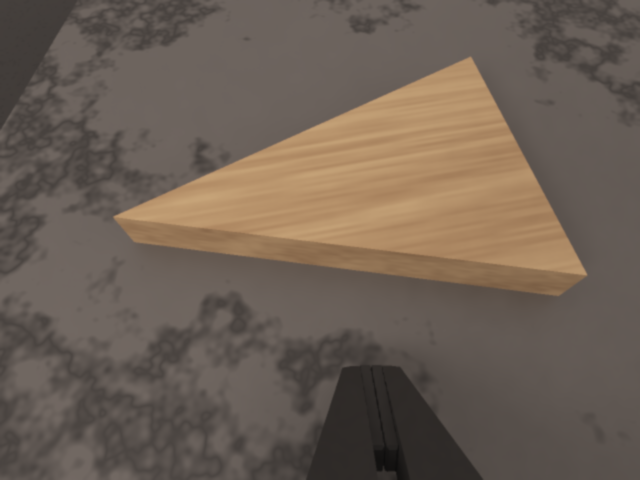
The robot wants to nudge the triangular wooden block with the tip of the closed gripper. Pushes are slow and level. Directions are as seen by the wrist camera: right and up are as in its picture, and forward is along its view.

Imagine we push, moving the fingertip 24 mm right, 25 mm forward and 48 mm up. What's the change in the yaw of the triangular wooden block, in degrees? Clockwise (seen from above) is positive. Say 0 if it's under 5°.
-30
